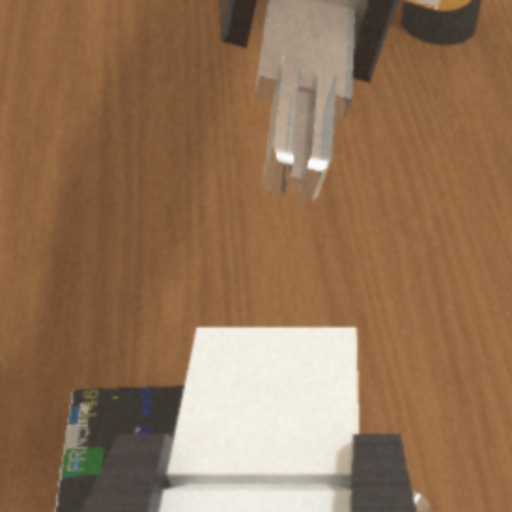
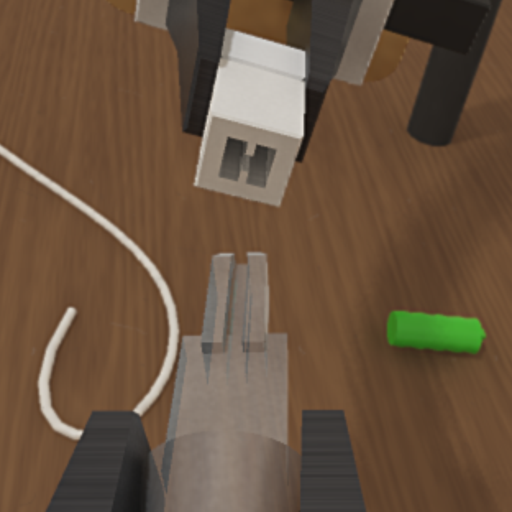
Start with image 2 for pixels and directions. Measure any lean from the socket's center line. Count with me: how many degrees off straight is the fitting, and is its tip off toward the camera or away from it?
8 degrees, away from the camera.
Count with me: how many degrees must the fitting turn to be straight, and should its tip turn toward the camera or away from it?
8 degrees, toward the camera.
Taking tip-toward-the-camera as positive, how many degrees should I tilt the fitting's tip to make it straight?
8 degrees
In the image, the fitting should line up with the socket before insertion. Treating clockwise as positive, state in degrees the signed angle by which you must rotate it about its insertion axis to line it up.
+18°
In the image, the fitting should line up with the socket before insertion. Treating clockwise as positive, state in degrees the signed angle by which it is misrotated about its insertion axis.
-18°
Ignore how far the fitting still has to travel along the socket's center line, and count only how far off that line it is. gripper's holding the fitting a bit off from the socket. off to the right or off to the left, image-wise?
to the right
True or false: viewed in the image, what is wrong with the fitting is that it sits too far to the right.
True
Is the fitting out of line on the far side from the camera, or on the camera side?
On the camera side, 3 mm.
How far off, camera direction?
3 mm too close to the camera.
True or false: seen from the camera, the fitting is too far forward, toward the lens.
True
